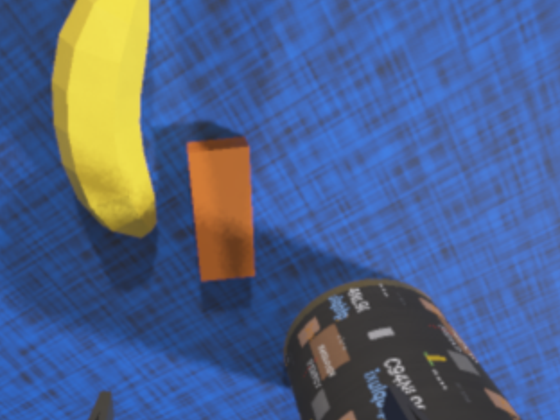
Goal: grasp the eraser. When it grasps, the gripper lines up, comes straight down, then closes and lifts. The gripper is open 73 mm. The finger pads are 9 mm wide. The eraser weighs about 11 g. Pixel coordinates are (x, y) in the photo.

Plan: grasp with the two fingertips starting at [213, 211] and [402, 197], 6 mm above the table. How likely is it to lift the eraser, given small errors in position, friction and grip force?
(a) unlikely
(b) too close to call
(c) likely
a
